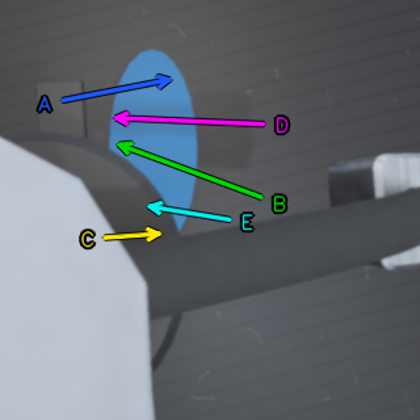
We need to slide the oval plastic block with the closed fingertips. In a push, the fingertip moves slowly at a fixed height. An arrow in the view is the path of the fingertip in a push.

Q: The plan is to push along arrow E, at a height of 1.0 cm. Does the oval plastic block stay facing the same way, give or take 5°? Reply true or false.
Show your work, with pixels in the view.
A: The push goes from (229, 219) to (149, 206).
In the view, it goes mostly left.
The center of mass is at (153, 150).
The push's line passes below the center of mass.
Pushing left, below the center of mass, turns it clockwise.
Answer: false
